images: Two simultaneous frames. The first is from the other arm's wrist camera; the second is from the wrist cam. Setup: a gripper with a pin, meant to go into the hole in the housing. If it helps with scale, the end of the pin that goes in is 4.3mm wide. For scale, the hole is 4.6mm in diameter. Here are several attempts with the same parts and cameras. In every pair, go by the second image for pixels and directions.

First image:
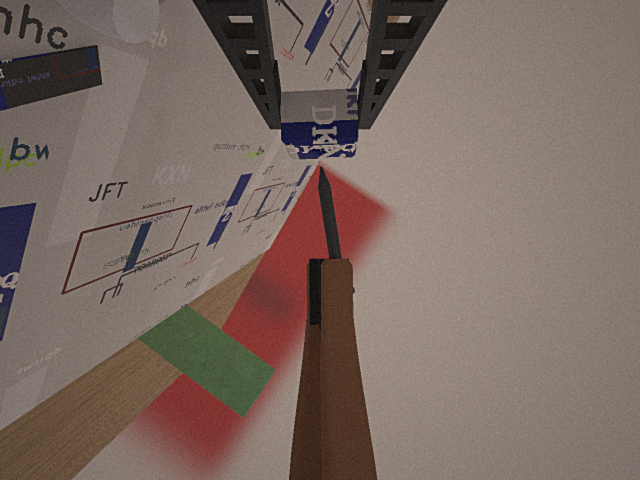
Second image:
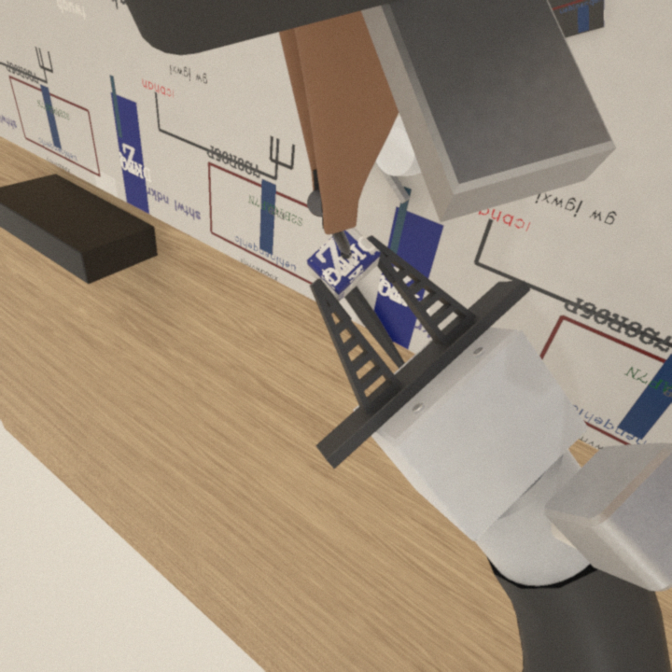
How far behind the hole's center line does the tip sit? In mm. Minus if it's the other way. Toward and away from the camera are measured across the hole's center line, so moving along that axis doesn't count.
-2.7
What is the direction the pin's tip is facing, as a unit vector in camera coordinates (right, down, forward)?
[0.22, 0.21, 0.95]
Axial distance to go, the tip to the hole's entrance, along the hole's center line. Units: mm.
5.5 mm

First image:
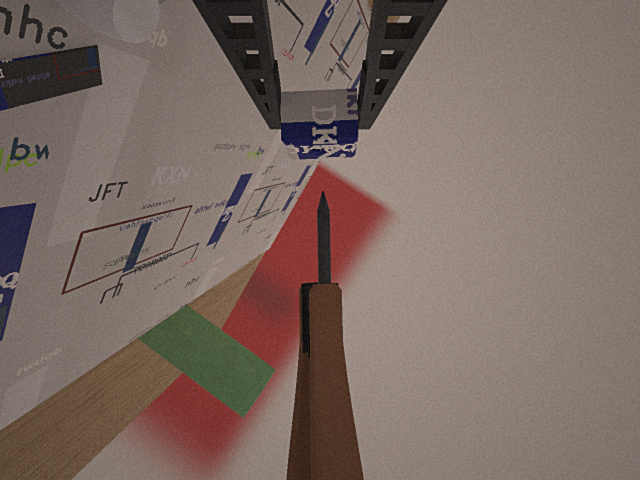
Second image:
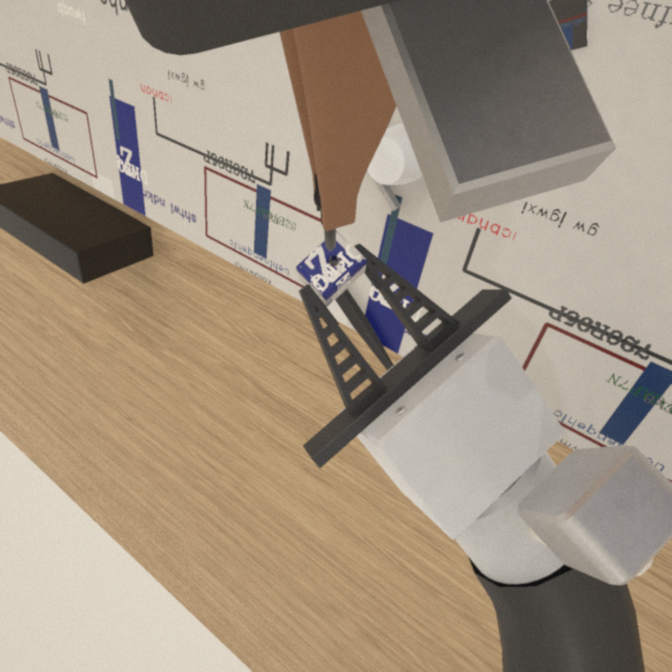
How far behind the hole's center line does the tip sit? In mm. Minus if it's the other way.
-1.2
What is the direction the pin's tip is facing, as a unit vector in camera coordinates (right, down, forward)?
[0.00, 0.21, 0.98]
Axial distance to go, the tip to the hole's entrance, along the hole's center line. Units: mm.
12.9 mm

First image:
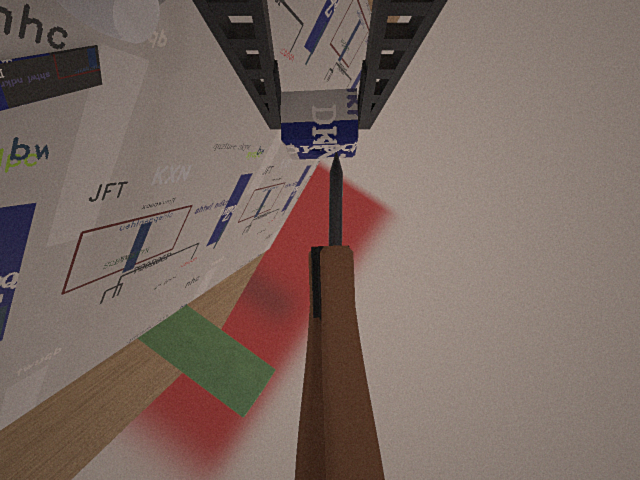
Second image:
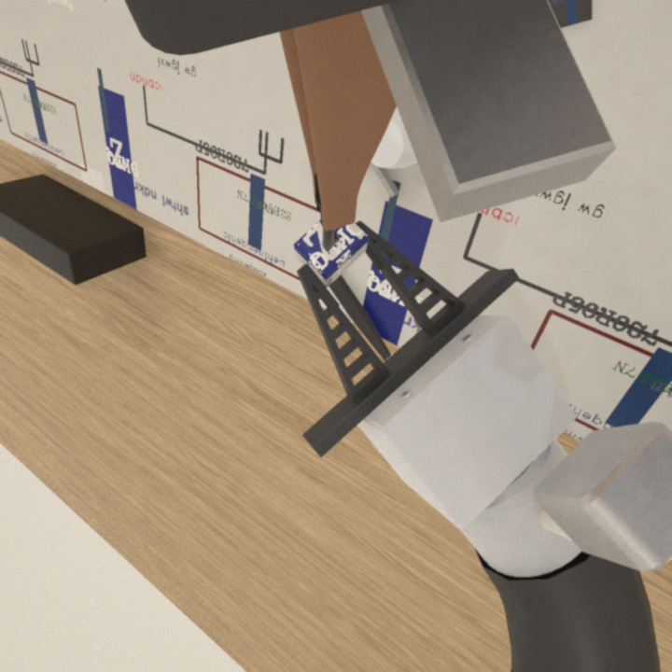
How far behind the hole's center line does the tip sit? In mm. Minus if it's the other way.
-6.6
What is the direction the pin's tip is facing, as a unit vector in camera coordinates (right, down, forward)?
[-0.04, 0.22, 0.97]
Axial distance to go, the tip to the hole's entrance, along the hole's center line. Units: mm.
1.3 mm
